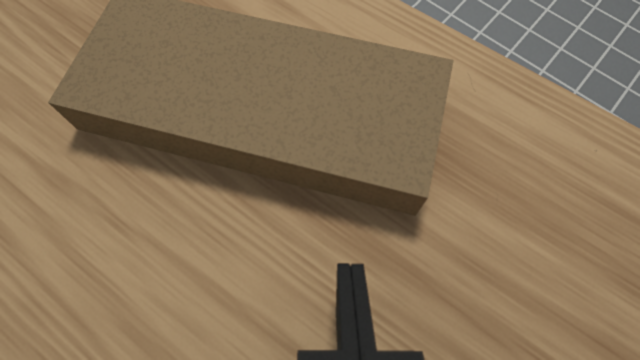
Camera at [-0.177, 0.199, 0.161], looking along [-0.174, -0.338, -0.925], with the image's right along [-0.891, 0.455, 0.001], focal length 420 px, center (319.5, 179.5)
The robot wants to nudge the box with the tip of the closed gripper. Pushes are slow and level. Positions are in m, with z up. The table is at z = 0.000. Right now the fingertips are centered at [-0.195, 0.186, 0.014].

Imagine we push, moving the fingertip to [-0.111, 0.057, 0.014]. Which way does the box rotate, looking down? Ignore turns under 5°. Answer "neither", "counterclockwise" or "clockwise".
neither
